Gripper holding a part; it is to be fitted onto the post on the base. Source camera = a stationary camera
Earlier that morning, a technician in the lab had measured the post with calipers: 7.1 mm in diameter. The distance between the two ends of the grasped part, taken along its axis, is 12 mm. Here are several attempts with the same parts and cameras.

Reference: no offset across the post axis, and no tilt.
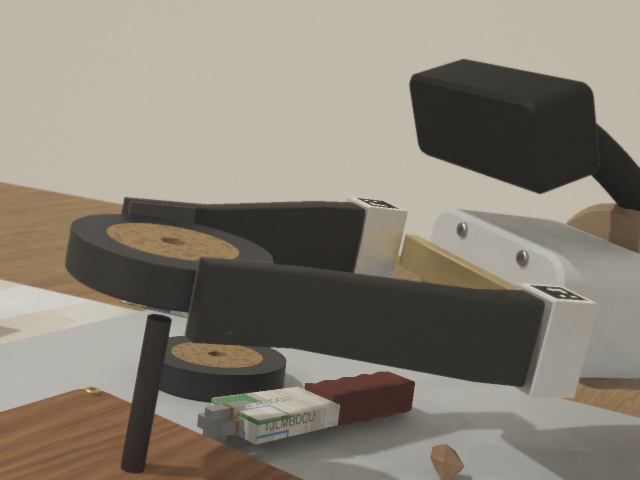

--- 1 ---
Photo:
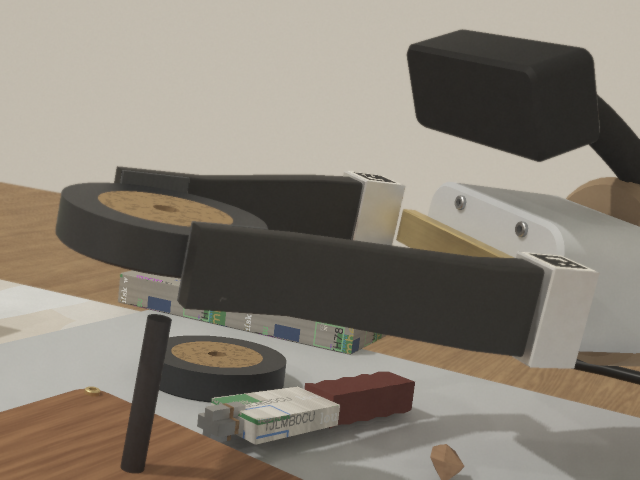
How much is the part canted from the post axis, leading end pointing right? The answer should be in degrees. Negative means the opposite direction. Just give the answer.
0
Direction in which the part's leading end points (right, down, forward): [-0.20, 0.96, 0.20]

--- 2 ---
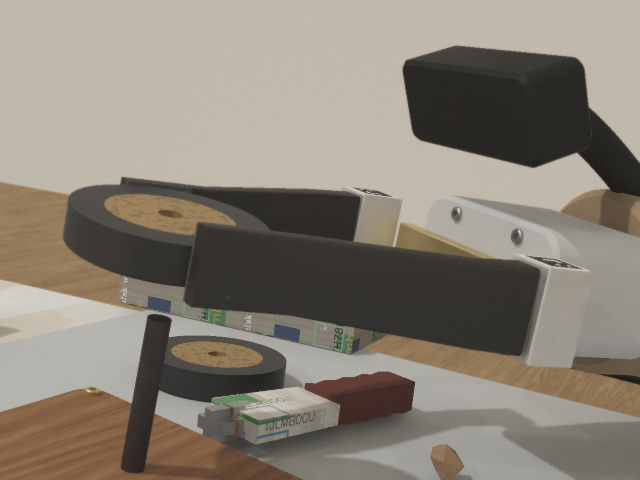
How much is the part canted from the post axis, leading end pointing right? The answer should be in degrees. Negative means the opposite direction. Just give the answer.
0
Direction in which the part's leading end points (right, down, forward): [-0.21, 0.94, 0.26]
